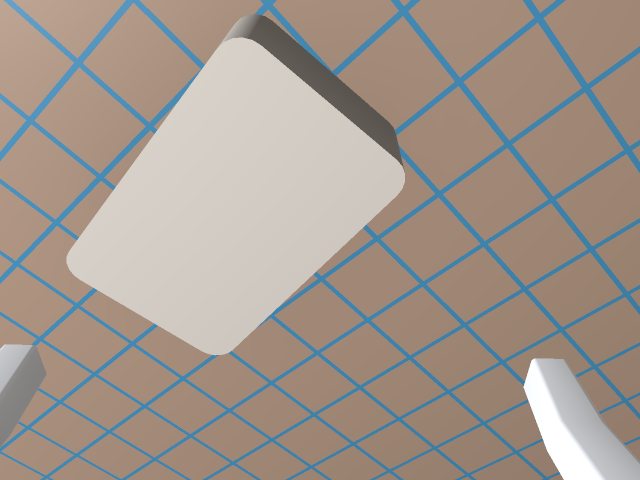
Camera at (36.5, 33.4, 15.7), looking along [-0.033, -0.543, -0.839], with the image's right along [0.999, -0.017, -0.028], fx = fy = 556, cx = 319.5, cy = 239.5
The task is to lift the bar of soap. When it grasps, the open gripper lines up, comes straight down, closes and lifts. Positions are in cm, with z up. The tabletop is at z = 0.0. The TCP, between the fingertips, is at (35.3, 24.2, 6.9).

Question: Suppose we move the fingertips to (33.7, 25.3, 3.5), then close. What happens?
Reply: The fingers miss it, and close on air.

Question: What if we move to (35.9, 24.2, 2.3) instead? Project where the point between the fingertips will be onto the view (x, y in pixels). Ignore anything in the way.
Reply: (316, 253)

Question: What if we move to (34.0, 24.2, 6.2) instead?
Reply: (230, 345)

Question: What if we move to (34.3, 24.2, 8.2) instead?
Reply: (227, 414)
